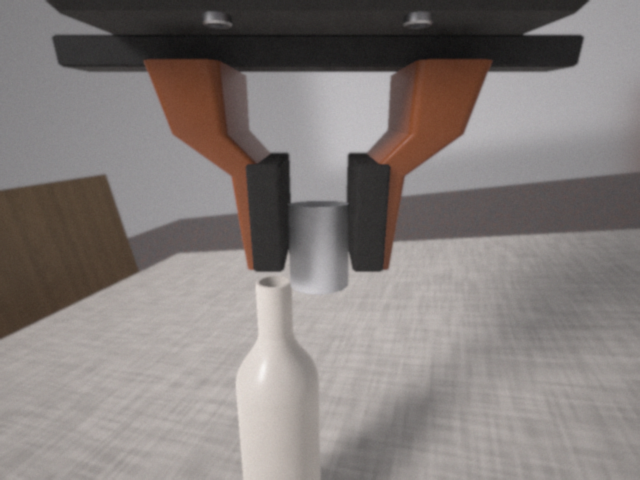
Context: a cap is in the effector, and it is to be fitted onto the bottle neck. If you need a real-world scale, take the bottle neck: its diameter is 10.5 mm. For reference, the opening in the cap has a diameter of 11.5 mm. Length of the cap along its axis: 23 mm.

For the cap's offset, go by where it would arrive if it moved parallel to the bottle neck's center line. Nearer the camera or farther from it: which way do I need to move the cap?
Farther from it.
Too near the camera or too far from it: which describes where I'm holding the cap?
Too near the camera.
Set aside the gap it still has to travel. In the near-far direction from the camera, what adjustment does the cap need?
Move it farther from the camera.
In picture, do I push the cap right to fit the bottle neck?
No
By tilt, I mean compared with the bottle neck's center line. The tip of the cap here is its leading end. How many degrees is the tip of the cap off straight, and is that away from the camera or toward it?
2°, toward the camera
